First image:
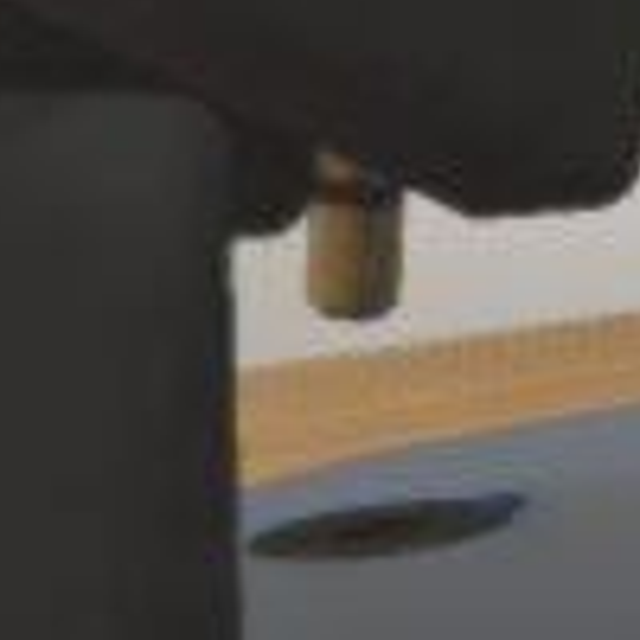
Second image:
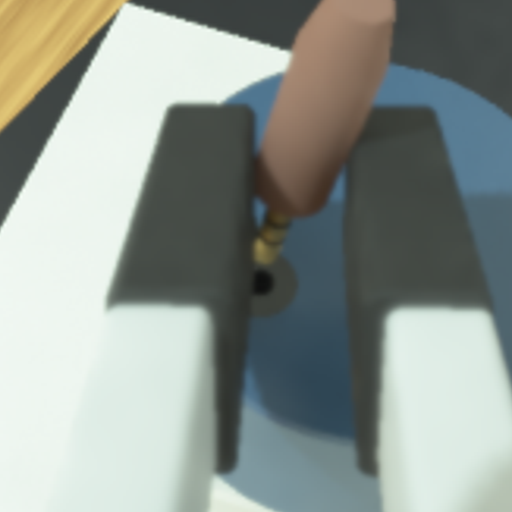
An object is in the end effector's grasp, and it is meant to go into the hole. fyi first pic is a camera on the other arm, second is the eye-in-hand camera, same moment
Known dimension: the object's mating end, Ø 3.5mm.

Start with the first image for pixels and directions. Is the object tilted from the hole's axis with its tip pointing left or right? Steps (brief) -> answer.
Tip at [351, 314]
10 mm back along its center line: [365, 39]
If it were straight, that would be at [317, 38]
The difference has a component of 47.8 px right
At about 28.14 px/mm, that's 47.8 / 28.14 = 1.7 mm
Its back end leans asin(1.7 / 10) = 10° that way, so its tip points left
=> Left

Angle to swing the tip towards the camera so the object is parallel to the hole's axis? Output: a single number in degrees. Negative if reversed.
4
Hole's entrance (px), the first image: [379, 530]
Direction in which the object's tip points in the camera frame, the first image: [-0.06, 0.97, 0.25]
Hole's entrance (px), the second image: [259, 282]
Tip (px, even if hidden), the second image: [263, 253]
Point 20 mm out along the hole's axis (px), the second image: [270, 202]
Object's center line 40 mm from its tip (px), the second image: [357, 14]
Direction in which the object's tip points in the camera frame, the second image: [-0.24, 0.59, 0.77]
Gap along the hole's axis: 8.0 mm
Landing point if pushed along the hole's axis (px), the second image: [259, 283]
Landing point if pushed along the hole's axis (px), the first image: [377, 530]
